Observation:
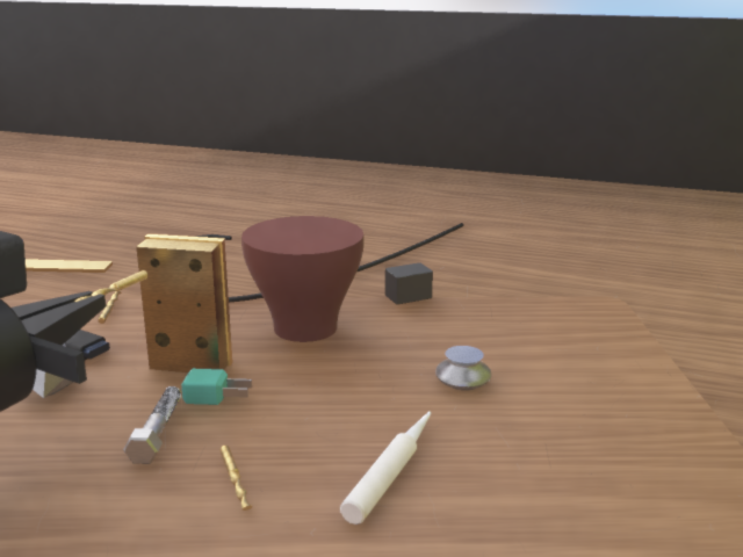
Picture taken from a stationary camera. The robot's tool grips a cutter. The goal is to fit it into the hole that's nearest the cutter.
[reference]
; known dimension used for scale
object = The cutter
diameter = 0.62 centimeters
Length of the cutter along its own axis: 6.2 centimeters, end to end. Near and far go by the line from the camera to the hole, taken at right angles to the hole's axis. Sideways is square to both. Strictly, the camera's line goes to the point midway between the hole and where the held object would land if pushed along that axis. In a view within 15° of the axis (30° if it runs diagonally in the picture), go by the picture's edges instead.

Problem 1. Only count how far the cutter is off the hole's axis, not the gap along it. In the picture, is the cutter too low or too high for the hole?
It's too low in the picture.

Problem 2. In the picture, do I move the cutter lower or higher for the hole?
Move it higher in the picture.

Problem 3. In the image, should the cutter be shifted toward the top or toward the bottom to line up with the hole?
Toward the top

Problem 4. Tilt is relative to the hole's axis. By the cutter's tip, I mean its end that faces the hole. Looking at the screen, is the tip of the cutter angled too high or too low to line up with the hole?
Too low

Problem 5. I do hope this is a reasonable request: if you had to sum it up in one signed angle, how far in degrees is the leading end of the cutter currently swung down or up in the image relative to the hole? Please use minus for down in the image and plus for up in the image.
-12°

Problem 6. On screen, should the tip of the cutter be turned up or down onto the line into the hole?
up

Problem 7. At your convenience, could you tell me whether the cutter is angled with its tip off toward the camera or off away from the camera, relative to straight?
Toward

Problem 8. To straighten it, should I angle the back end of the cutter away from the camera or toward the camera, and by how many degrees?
Toward the camera, 15 degrees

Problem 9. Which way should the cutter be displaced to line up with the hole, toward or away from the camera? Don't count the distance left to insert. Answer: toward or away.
toward
